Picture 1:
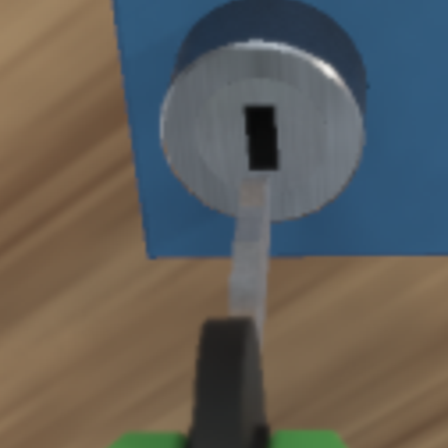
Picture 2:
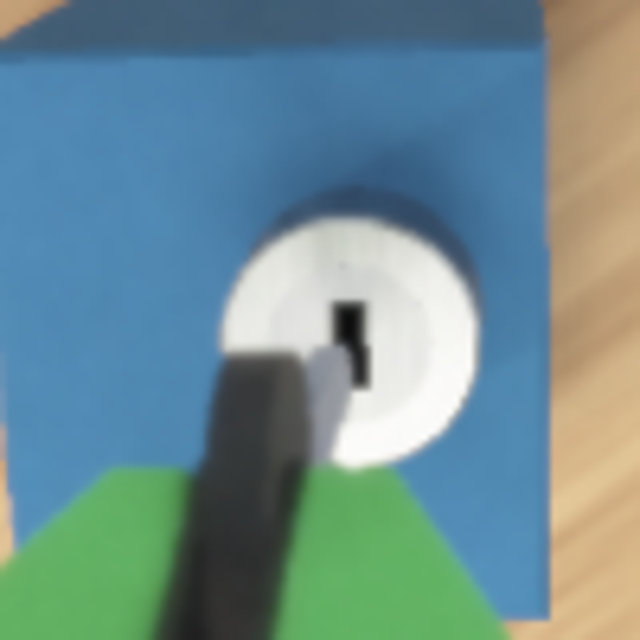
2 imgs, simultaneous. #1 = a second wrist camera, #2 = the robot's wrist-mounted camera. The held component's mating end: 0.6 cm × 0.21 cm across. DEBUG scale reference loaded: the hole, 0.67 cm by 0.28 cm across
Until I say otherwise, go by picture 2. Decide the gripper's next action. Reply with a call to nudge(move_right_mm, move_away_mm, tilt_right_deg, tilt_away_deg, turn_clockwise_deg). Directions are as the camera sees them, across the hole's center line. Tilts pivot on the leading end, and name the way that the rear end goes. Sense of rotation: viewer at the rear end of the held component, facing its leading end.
nudge(0.3, -0.1, 3, 3, 0)
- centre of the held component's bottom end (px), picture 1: (256, 185)
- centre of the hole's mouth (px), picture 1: (261, 137)
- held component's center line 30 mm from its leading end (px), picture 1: (236, 422)
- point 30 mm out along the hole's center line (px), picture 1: (229, 328)
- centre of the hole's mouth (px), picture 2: (349, 345)
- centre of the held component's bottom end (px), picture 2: (336, 381)
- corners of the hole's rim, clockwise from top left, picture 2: (328, 299), (368, 299), (371, 389), (332, 390)
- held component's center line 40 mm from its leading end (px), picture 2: (244, 570)
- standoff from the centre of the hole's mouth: 8.7 mm
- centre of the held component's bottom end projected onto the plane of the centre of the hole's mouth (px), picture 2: (346, 345)
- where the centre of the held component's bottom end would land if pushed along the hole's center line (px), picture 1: (265, 137)
